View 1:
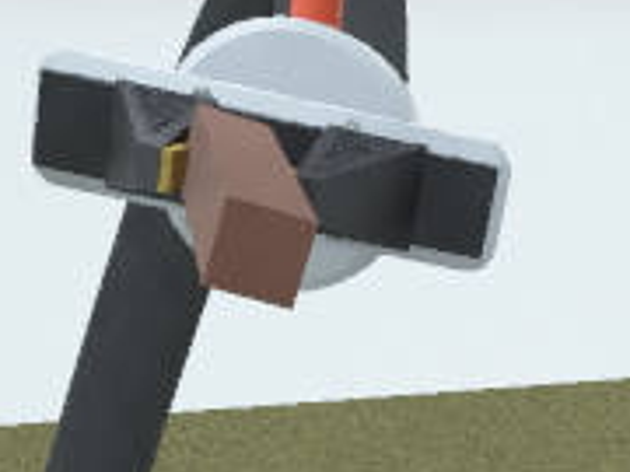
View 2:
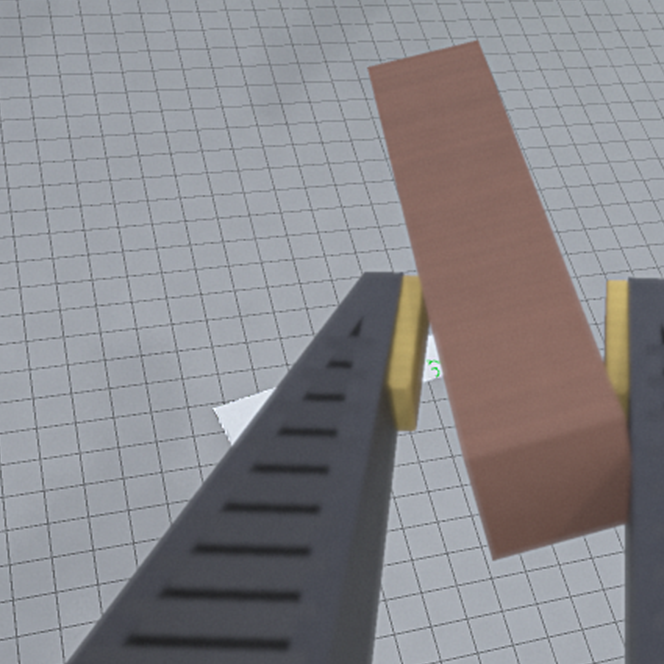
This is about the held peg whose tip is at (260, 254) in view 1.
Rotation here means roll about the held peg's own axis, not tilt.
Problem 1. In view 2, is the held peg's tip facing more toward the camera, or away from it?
away

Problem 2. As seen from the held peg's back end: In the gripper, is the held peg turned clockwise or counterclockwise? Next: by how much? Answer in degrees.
8° counterclockwise
